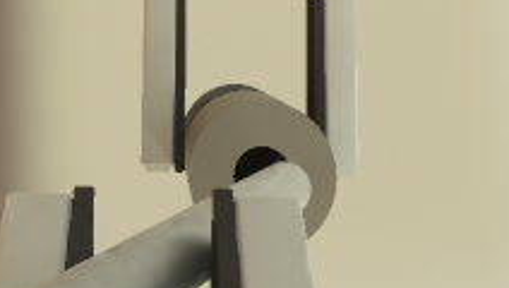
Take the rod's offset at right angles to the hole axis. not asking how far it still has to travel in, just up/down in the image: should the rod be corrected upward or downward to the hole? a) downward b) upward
a
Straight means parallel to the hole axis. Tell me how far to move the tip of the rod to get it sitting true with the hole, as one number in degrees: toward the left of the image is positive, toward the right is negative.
16°
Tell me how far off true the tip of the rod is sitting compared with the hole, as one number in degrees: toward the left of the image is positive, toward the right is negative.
-16°
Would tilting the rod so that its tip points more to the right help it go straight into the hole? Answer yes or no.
no
